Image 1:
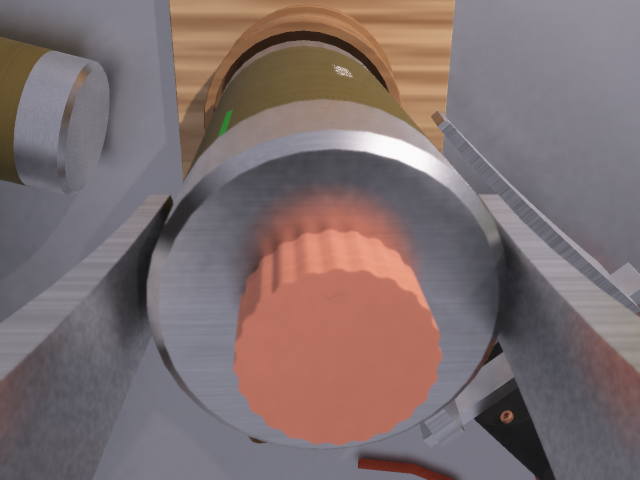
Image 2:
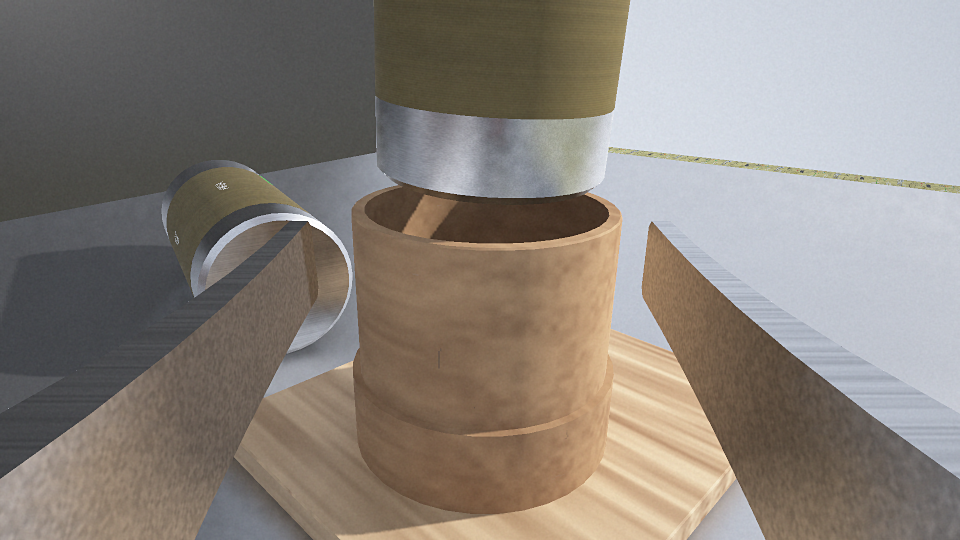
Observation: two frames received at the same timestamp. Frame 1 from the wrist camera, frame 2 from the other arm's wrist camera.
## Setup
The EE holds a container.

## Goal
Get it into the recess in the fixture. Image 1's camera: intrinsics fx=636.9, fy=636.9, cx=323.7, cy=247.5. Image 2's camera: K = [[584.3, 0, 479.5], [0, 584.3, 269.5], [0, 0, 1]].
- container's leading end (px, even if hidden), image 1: [303, 129]
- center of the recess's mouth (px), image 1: [303, 126]
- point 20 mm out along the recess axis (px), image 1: [301, 141]
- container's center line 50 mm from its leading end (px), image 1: [311, 179]
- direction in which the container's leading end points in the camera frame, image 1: [-0.06, -0.40, 0.91]
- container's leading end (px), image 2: [489, 173]
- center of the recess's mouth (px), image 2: [486, 205]
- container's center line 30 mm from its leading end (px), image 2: [498, 35]
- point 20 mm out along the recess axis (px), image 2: [488, 119]
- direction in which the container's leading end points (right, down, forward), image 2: [-0.06, 0.91, 0.41]
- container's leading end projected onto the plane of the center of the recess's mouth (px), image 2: [489, 205]
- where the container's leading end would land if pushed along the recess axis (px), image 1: [304, 124]
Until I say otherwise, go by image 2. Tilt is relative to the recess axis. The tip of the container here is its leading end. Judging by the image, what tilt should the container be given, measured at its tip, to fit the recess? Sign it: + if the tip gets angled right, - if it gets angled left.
2°
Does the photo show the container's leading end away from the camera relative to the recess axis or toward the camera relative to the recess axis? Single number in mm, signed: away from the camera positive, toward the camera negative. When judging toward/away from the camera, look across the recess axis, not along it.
0
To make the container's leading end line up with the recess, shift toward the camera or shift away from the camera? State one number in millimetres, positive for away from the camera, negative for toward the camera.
0
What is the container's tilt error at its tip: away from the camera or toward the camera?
The tip is off by 3° away from the camera.
